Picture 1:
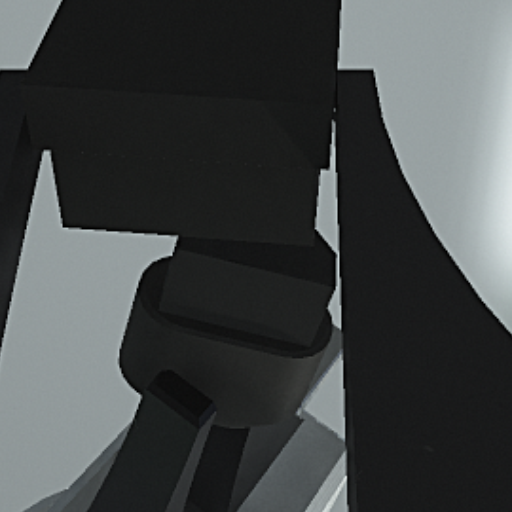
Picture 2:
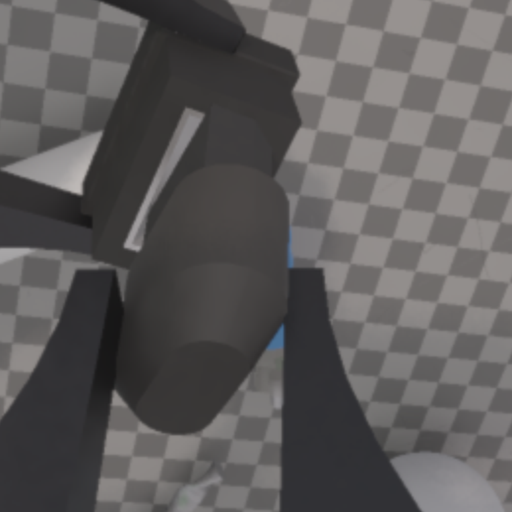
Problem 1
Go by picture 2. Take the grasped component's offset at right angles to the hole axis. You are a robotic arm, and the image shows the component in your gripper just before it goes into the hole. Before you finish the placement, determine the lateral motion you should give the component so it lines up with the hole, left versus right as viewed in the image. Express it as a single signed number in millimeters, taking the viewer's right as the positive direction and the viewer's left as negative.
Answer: -3 mm
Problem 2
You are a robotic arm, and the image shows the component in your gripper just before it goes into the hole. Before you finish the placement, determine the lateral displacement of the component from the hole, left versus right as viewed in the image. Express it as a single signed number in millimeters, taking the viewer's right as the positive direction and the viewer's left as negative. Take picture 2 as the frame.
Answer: +3 mm
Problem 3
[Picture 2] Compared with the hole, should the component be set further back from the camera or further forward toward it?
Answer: Further back
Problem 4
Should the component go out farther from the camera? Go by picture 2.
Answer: Yes
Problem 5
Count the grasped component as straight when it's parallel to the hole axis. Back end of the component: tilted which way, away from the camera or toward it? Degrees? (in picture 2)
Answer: Away from the camera, 11°
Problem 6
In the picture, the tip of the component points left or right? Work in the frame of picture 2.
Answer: right
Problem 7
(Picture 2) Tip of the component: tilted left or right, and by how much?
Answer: Right by 10°
